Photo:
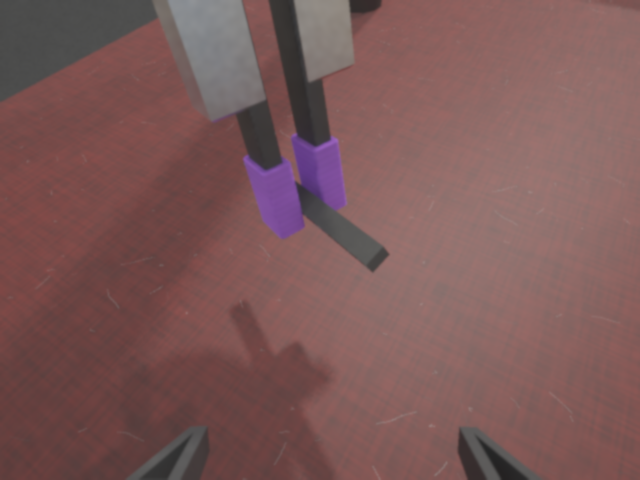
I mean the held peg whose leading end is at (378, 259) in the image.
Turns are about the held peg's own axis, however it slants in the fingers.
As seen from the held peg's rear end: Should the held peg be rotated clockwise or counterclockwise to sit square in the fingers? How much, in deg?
counterclockwise, 24 degrees

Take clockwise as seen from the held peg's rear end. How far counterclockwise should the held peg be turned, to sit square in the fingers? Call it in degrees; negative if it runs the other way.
+24
